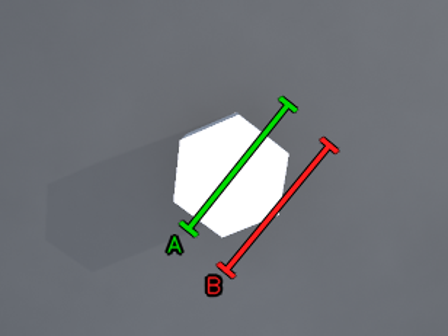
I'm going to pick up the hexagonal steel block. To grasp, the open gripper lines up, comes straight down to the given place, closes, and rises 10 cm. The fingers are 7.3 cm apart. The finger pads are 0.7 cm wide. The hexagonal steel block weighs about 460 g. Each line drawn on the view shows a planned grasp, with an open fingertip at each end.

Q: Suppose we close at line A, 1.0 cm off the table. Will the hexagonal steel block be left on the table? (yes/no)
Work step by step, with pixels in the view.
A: Open fingertips: [188, 228] and [288, 104]
Way in: clear.
The fingers overlap it by 2.4 cm from their tips.
Width at the pads: 4.3 cm
Once gripped, the pads press on it head-on.
Weight: about 460 g
Center of mass: [229, 172], 0.2 cm horizontally from the middle of where it's gripped
The pads can hold that.
Answer: no
